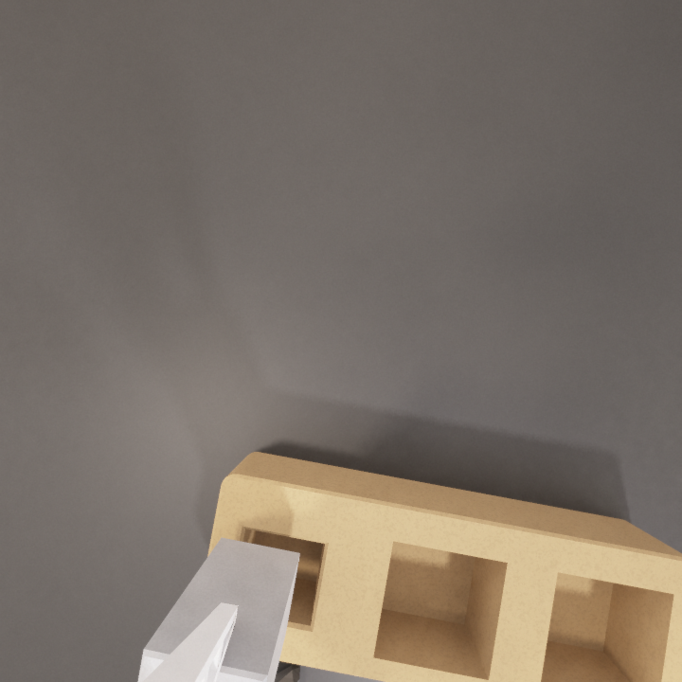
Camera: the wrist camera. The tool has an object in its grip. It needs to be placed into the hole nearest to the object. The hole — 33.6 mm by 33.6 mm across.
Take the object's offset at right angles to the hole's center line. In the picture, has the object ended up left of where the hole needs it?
Yes
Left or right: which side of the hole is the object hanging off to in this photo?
left
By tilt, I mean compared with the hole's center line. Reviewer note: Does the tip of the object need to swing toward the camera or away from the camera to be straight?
The tip needs to swing 2.1° away from the camera.
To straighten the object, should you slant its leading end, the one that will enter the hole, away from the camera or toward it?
away
